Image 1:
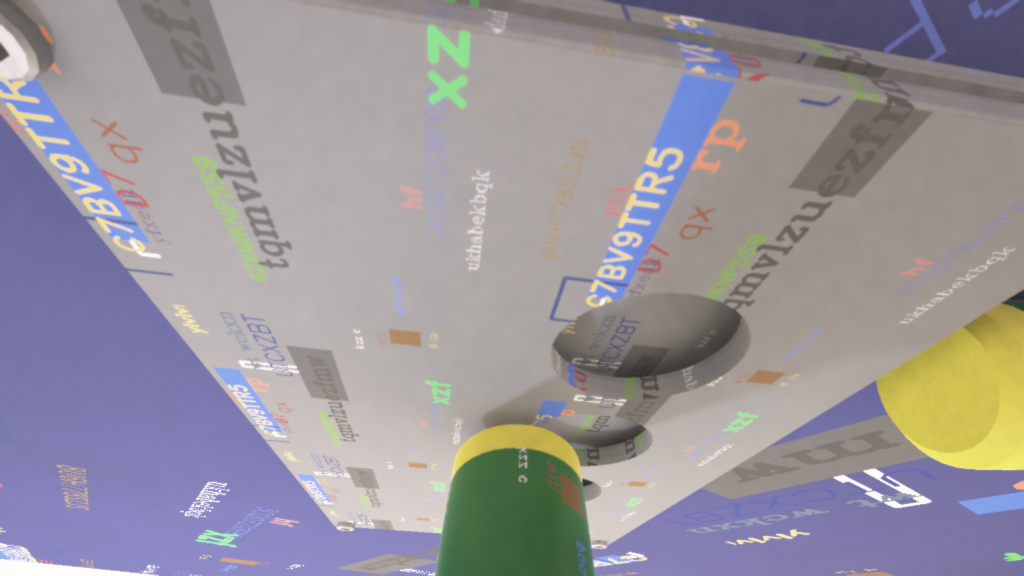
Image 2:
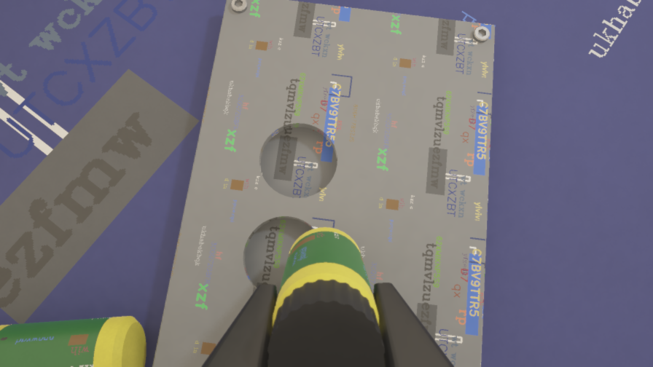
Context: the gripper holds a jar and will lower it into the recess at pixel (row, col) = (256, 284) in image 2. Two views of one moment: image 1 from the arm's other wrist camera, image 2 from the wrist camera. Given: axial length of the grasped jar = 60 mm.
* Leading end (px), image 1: (516, 461)
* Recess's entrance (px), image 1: (583, 443)
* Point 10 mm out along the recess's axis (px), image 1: (586, 495)
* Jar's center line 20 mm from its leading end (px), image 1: (515, 568)
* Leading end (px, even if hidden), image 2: (324, 261)
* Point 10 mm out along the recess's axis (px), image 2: (282, 254)
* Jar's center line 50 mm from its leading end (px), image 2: (325, 332)
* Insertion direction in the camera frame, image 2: [-0.02, 0.24, 0.97]
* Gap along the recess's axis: 5 mm
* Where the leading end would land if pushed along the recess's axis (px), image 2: (324, 263)
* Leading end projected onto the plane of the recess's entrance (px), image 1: (517, 436)
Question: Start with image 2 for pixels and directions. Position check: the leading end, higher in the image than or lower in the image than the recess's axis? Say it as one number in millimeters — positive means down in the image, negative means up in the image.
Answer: 2
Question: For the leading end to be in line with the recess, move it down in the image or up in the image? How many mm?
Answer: Up, 2 mm
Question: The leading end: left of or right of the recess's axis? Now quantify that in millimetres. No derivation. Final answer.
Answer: Right, 13 mm
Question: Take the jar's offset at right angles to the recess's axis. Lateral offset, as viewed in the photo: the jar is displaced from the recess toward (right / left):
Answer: Right
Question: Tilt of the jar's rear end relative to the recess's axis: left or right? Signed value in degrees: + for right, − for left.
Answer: -1
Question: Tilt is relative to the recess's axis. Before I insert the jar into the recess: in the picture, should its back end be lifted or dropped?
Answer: Lifted
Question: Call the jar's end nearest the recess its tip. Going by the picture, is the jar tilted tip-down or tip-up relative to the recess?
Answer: tip-up
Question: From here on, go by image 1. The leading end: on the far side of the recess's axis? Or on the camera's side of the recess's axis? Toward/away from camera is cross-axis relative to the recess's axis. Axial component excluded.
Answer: Camera's side
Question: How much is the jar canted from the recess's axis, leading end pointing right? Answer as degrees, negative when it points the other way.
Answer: -2
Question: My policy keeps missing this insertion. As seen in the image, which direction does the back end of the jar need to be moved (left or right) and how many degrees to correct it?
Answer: Left, 2 degrees
